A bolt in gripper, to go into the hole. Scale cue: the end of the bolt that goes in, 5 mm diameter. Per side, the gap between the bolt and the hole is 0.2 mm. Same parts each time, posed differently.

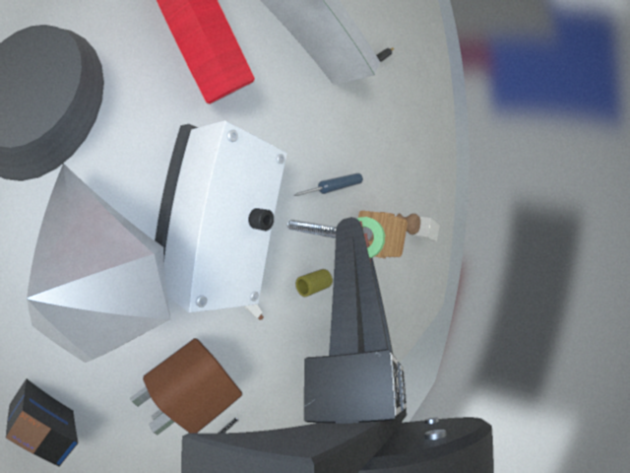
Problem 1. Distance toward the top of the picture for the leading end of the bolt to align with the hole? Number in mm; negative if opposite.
0

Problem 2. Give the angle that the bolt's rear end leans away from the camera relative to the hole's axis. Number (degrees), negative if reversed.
0

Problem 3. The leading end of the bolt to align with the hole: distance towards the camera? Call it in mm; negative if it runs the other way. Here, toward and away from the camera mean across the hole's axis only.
0

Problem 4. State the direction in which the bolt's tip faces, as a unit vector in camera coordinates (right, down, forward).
[-0.83, -0.16, 0.54]

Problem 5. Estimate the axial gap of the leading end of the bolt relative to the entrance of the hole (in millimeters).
15

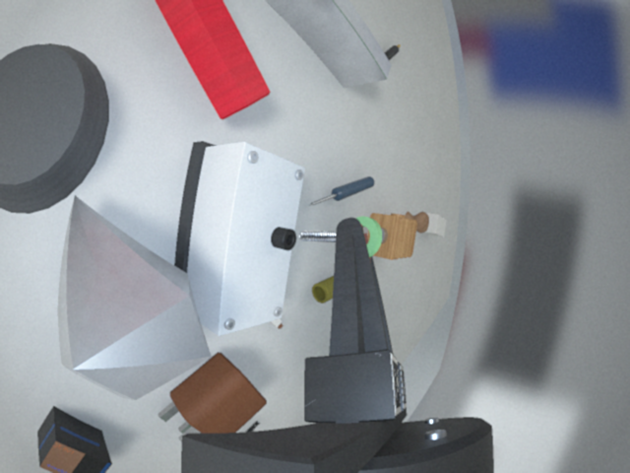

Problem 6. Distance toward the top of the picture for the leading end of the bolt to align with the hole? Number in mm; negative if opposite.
-3

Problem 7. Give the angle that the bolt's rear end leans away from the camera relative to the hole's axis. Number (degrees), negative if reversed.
-17

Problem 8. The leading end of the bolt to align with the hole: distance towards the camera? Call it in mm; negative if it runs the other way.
1

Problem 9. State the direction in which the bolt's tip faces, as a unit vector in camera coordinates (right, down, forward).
[-0.66, -0.02, 0.75]

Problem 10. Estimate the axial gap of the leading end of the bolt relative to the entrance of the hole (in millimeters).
6

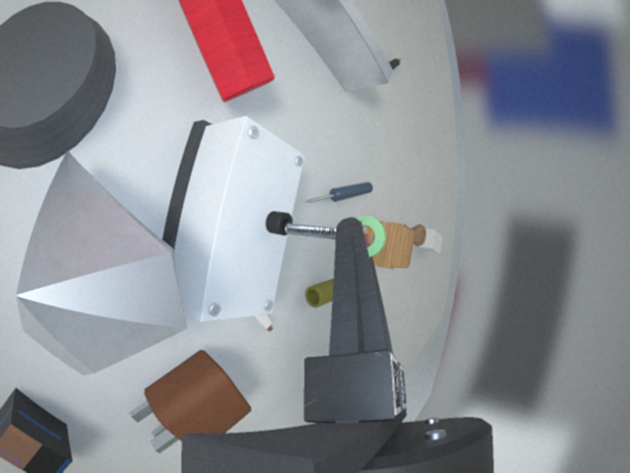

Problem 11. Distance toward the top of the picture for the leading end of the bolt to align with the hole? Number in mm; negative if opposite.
2

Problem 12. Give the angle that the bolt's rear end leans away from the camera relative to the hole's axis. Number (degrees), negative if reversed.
2

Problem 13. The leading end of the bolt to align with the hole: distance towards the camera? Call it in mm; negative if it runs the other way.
-1

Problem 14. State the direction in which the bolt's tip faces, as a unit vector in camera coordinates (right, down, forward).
[-0.86, -0.10, 0.51]

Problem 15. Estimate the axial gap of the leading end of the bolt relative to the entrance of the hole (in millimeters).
3

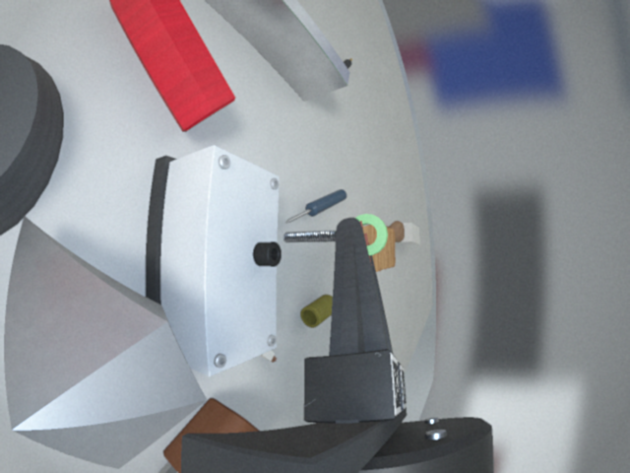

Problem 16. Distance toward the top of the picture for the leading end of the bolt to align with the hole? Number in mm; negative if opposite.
-7

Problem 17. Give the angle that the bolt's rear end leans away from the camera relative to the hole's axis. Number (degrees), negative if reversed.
0

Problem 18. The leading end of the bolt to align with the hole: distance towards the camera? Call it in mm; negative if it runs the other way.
5

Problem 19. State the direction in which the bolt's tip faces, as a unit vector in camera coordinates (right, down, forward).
[-0.90, 0.03, 0.43]

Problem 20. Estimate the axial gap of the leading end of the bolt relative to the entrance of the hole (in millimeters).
2

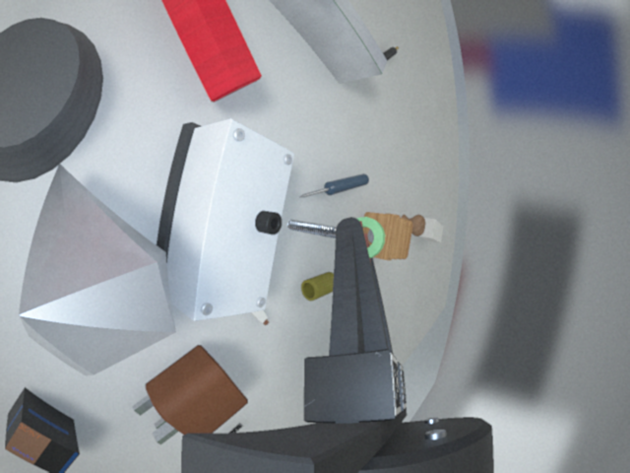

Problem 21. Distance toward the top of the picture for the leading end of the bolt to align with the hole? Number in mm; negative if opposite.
-1

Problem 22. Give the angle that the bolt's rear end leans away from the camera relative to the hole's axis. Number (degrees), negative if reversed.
0

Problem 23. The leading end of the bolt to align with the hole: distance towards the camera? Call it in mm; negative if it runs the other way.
2

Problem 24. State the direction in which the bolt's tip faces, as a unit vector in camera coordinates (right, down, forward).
[-0.83, -0.16, 0.54]

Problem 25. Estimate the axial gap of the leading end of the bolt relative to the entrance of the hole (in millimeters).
8

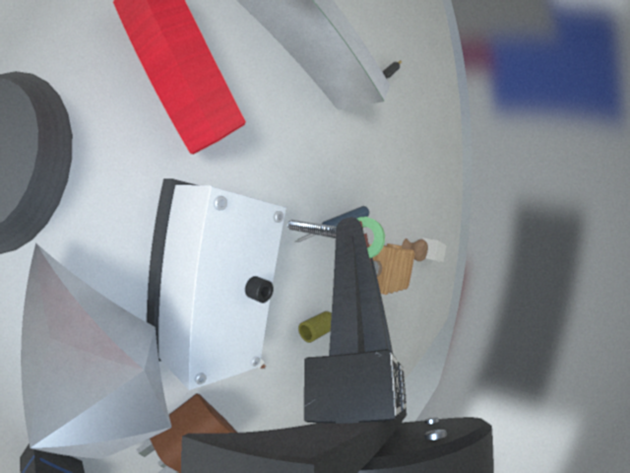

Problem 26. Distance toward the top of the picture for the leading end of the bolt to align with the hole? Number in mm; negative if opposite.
-32

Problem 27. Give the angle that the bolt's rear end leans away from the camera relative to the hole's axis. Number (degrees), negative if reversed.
1

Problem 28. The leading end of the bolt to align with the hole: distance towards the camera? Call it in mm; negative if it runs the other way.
3

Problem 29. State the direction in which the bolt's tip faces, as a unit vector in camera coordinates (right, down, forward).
[-0.83, -0.16, 0.54]

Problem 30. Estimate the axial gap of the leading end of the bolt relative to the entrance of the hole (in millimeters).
1

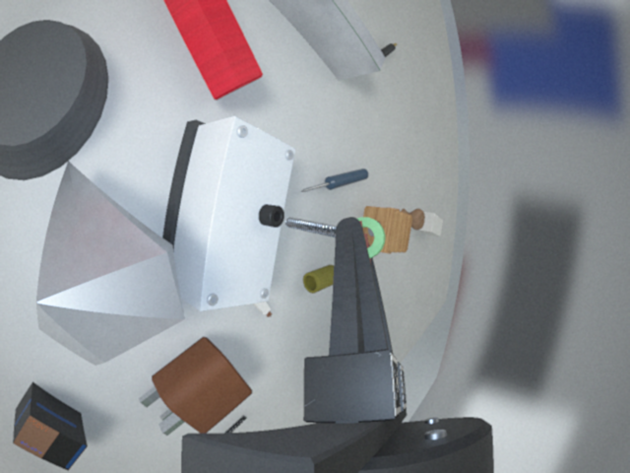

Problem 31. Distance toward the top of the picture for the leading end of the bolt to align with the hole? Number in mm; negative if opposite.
2

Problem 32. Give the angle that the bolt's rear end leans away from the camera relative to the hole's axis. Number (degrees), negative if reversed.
3

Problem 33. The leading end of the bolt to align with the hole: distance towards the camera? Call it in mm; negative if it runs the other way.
-4

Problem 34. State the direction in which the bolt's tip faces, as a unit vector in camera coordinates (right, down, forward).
[-0.85, -0.19, 0.49]

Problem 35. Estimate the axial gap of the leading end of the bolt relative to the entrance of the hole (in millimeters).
10

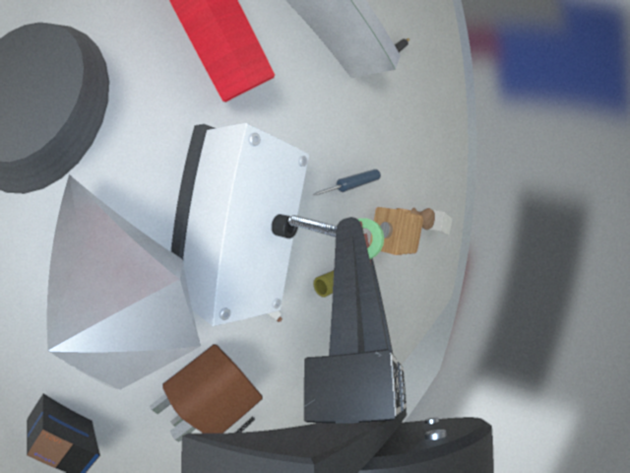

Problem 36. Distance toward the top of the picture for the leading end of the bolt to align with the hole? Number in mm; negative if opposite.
-4

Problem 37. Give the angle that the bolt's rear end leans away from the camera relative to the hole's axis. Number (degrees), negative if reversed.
-1

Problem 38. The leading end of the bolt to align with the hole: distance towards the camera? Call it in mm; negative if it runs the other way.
-2

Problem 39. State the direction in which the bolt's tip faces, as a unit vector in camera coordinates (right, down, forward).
[-0.79, -0.24, 0.56]

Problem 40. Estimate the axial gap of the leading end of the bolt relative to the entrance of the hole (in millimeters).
1
